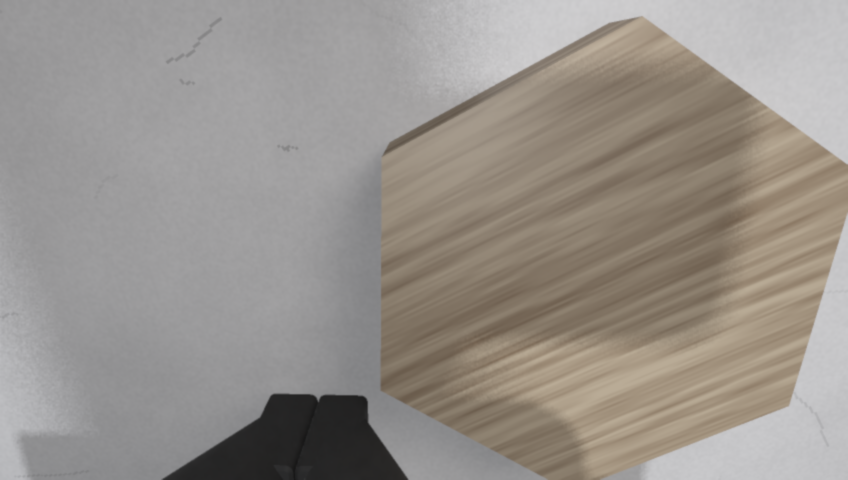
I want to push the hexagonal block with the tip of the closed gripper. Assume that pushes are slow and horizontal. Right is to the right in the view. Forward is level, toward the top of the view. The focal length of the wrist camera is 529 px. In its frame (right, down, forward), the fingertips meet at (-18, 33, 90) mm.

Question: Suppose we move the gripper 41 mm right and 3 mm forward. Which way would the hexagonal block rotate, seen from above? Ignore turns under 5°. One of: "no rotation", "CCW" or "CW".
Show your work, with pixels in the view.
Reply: The push goes from (321, 433) to (562, 421).
In the view, it goes mostly right.
The center of mass is at (588, 273).
The push's line passes below the center of mass.
Pushing right, below the center of mass, turns it counterclockwise.
Answer: CCW
